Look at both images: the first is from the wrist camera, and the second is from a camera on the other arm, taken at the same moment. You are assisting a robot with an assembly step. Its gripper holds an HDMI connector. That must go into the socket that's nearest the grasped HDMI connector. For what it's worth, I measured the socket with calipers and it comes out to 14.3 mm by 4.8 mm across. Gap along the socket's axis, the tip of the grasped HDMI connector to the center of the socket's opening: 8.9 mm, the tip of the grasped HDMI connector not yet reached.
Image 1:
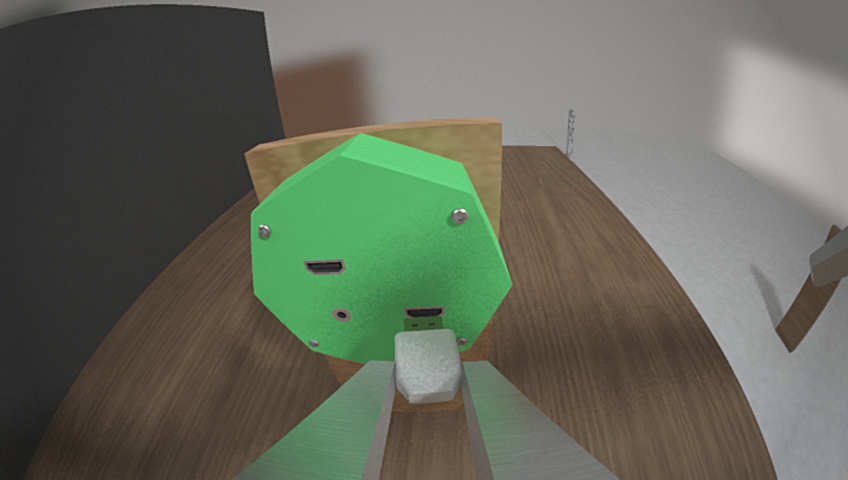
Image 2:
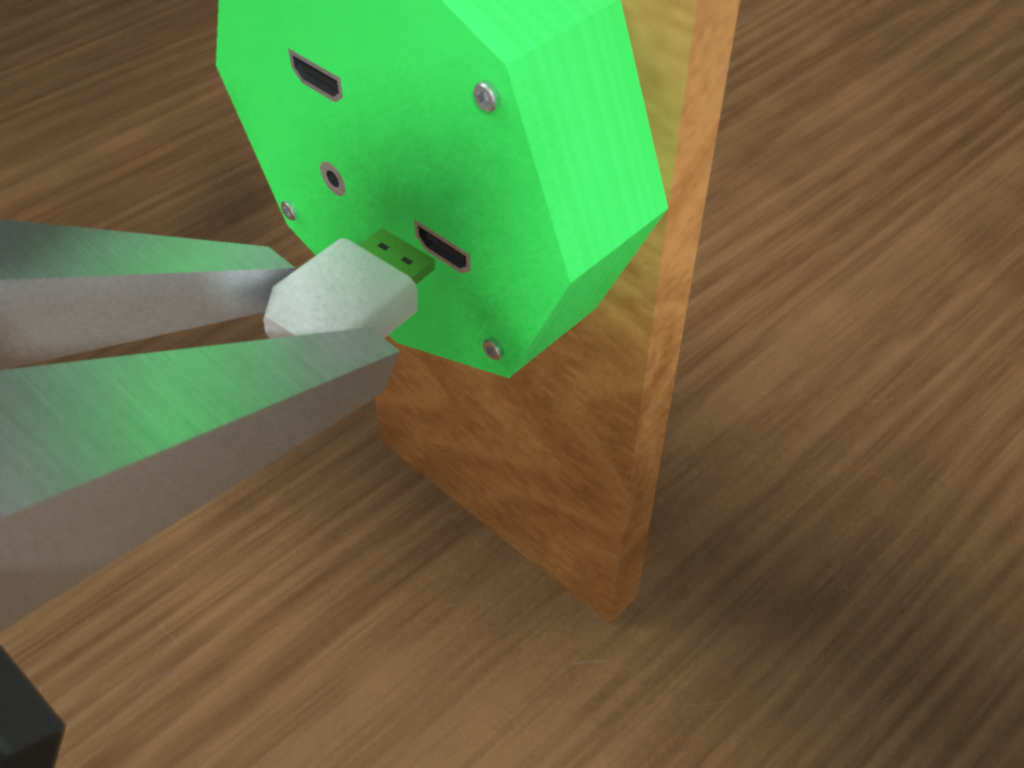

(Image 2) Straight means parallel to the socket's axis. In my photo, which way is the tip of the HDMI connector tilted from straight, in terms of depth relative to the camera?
Away from the camera
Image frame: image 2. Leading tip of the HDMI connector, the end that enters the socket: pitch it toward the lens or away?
Toward the lens
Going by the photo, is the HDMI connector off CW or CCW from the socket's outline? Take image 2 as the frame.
It's off 4° CW.
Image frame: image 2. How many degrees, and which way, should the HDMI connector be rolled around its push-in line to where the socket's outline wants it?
4° counterclockwise.
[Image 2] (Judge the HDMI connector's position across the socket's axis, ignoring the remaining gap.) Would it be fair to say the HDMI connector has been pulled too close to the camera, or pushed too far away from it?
pulled
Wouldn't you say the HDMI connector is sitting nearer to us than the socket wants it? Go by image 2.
Yes
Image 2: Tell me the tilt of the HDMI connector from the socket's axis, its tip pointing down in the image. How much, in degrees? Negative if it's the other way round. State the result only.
-3
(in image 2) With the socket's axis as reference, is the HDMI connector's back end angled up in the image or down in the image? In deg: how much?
Down, 3°
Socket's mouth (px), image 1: [424, 313]
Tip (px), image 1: [422, 320]
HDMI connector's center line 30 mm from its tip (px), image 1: [430, 388]
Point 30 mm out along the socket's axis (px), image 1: [423, 375]
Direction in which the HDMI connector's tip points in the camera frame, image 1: [-0.09, -0.50, 0.86]
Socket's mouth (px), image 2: [442, 249]
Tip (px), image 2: [409, 251]
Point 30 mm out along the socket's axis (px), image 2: [333, 323]
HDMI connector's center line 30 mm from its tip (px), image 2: [303, 332]
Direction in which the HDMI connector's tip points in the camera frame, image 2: [0.60, -0.58, 0.56]
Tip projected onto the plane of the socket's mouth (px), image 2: [440, 230]
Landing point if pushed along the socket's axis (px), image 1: [422, 304]
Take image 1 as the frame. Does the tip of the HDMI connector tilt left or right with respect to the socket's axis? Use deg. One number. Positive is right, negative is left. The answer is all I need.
-6
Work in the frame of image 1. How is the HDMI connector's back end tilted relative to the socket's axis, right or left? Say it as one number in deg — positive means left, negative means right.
-6
